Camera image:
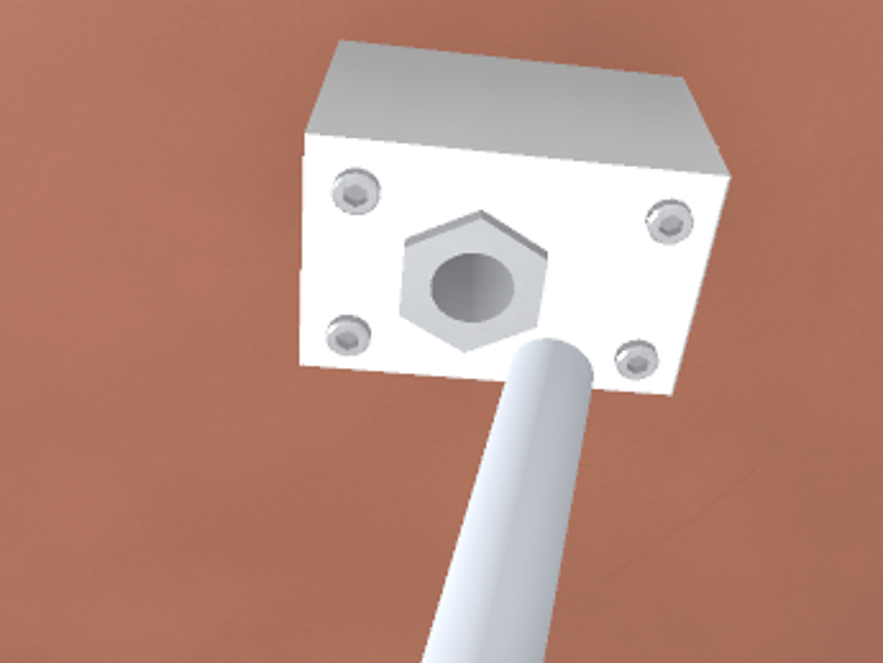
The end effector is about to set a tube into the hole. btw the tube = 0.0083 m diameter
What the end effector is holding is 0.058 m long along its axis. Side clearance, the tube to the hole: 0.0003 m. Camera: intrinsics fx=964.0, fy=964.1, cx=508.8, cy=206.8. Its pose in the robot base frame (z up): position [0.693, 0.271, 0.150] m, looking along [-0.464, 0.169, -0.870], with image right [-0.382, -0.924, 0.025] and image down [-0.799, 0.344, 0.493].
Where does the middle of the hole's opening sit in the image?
[472, 288]
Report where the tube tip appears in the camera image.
[551, 372]
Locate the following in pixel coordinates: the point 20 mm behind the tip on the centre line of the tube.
[515, 527]
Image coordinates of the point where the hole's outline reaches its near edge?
[470, 253]
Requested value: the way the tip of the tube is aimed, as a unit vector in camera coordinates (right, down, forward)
[0.19, -0.48, 0.86]
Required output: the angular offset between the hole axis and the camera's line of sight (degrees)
34.4
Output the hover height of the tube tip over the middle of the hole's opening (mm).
11
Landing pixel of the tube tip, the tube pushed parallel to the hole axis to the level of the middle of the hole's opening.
[545, 309]
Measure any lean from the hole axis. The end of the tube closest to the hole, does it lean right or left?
It leans right.
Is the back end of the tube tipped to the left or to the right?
left
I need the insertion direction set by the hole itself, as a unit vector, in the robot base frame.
[0.00, 0.00, -1.00]
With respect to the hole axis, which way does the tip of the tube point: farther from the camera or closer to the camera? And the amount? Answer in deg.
0.6° farther
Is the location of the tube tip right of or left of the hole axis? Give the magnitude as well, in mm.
8 mm right
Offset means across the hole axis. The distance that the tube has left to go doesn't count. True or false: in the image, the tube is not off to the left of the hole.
True
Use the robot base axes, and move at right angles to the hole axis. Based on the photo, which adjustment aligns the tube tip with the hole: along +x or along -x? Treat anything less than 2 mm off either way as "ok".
+x
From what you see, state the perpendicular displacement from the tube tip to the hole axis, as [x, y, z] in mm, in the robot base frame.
[5.7, 6.2, 0.0]
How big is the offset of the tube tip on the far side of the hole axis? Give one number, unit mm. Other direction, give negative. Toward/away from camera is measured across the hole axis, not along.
+3
